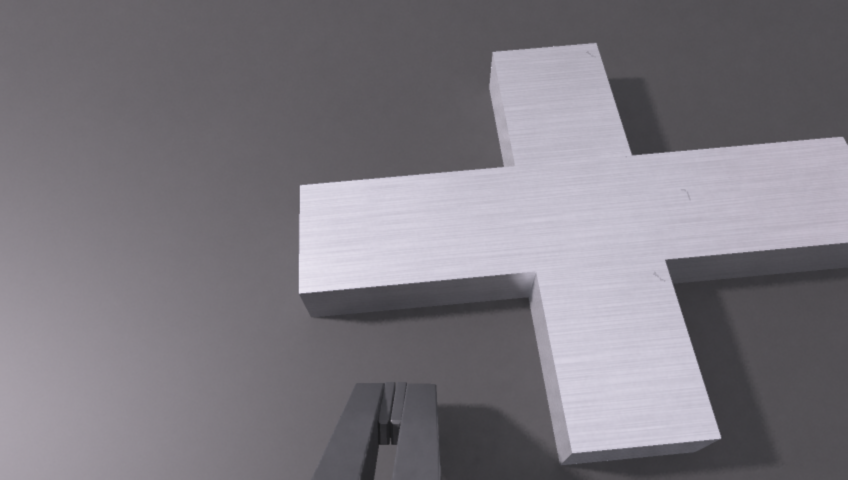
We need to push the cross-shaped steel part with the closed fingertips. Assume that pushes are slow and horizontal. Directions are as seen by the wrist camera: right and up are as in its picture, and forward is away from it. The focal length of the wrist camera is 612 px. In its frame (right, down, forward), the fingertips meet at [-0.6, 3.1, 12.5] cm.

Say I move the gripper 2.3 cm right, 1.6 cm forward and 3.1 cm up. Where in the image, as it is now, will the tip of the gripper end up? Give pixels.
[500, 241]

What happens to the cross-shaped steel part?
It slides, and turns clockwise by about 10° (seen from above).
